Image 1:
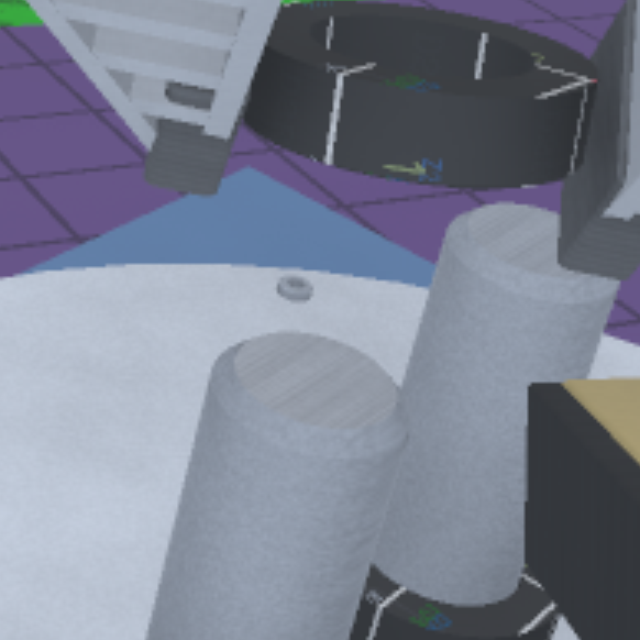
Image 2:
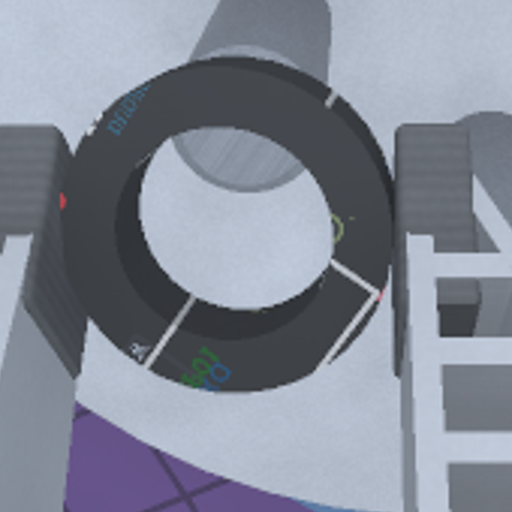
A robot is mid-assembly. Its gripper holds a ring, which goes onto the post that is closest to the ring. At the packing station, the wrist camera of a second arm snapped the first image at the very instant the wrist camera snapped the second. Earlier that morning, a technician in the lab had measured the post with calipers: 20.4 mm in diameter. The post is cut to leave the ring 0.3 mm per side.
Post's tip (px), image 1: [316, 378]
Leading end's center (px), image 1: [408, 131]
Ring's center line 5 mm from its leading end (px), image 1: [416, 80]
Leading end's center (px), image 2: [239, 212]
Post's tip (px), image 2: [244, 126]
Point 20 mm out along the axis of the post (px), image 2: [225, 190]
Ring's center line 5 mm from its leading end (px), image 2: [230, 226]
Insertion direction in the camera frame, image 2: [0.02, -0.40, 0.92]
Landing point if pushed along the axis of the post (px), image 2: [262, 119]
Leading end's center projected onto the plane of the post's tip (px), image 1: [340, 378]

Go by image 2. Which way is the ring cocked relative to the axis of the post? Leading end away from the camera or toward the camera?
Away

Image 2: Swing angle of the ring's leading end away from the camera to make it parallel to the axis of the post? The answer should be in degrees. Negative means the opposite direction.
-8

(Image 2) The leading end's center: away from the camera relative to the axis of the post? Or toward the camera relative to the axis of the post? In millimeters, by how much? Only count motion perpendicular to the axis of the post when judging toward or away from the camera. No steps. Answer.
1.6 mm toward

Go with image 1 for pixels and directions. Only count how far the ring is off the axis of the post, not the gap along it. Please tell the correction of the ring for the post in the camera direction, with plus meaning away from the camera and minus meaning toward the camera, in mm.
-1.4 mm

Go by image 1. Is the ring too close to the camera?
No.
